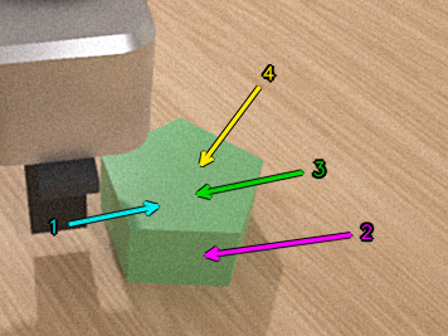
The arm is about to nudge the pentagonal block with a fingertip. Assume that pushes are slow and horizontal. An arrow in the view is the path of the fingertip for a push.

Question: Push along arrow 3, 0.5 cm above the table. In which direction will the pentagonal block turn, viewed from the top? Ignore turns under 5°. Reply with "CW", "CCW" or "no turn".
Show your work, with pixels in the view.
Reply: The push goes from (301, 172) to (198, 193).
In the view, it goes mostly left.
The center of mass is at (179, 204). Projected to the push's height, it's at (177, 222).
The push's line passes above the center of mass.
Pushing left, above the center of mass, turns it counterclockwise.
Answer: CCW
